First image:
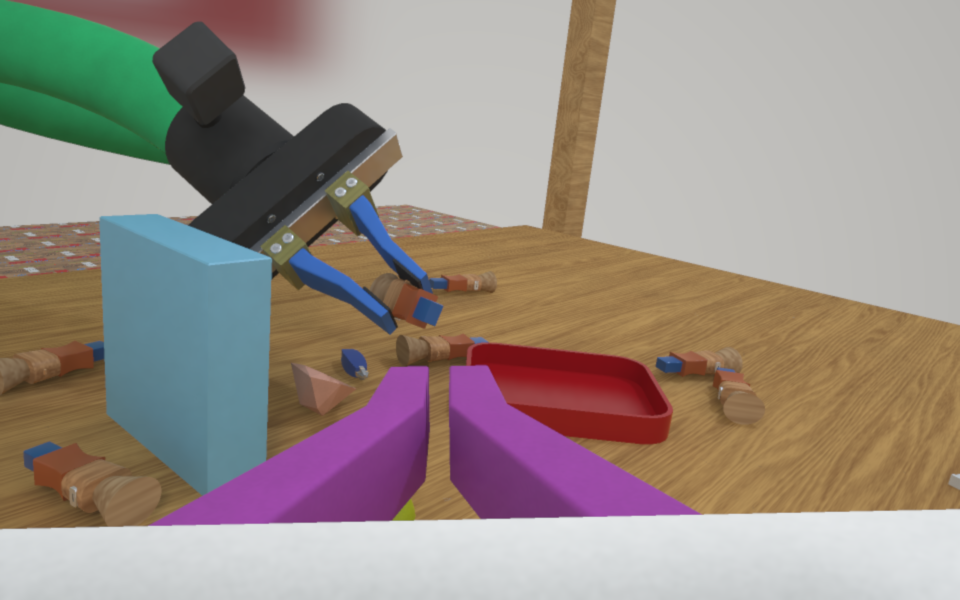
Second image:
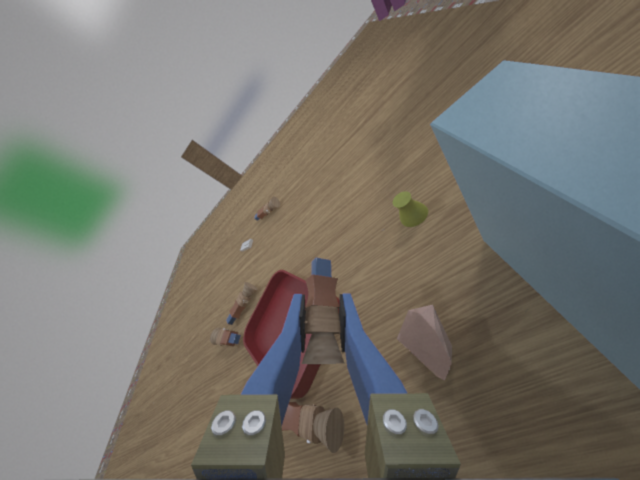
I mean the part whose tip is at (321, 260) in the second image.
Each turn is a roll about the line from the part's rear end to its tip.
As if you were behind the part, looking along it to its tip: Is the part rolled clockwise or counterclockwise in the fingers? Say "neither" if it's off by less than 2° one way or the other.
Clockwise

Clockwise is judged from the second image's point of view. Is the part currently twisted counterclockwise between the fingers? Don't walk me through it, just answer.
No
